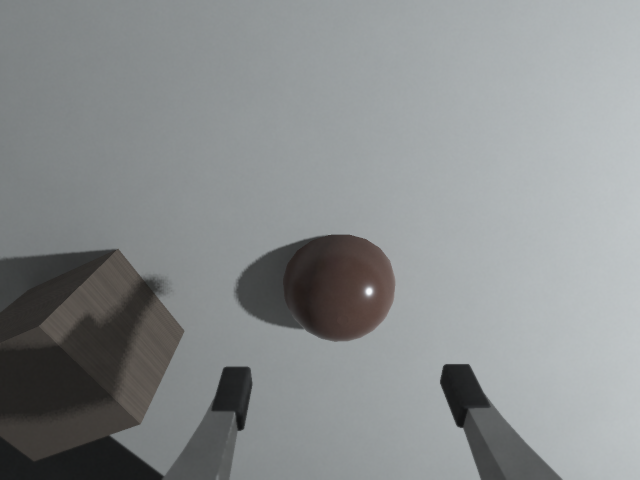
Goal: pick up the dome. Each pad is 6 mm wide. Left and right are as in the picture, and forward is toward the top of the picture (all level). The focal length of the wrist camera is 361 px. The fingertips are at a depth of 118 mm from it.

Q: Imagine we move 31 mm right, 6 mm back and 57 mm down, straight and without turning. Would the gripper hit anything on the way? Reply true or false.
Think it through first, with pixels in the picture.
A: Path of the gripper's tip: (346, 374) to (402, 288)
Height above the table: 77 mm to 20 mm
After 57 mm, a finger hits the dome at (327, 304).
Answer: true
